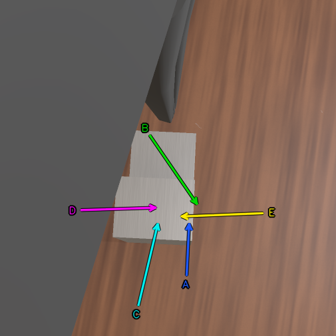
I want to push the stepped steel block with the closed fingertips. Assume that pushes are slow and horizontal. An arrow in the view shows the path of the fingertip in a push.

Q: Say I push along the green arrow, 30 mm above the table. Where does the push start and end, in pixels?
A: From (150, 135) to (196, 203)

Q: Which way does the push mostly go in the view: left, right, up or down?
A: down

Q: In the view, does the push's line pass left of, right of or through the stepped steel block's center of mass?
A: Right of it

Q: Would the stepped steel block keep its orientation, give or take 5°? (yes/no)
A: no
